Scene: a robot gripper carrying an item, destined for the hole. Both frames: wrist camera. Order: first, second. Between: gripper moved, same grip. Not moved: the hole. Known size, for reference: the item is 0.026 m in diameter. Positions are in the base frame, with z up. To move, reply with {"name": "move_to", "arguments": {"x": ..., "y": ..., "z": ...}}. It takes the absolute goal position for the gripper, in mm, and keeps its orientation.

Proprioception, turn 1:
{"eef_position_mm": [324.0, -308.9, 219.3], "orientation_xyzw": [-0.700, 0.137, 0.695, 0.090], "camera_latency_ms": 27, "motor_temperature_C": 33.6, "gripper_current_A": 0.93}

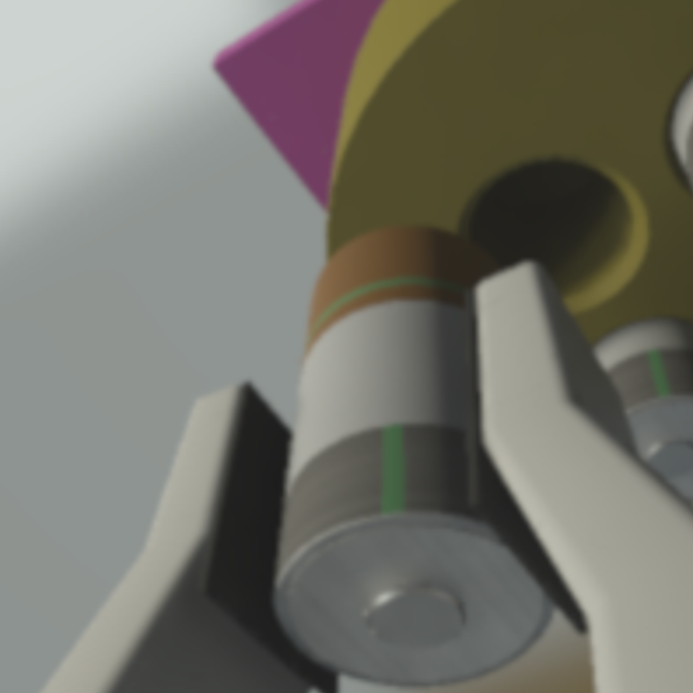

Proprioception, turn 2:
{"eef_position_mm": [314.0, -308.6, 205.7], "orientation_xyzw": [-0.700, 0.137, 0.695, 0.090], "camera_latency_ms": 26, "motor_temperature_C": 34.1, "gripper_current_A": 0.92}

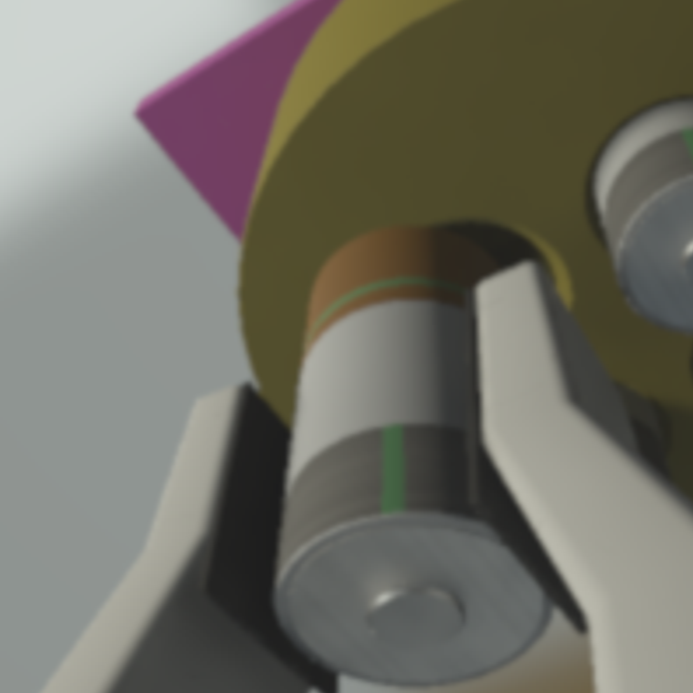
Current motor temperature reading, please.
34.1 C

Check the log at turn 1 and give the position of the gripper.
[324.0, -308.9, 219.3]
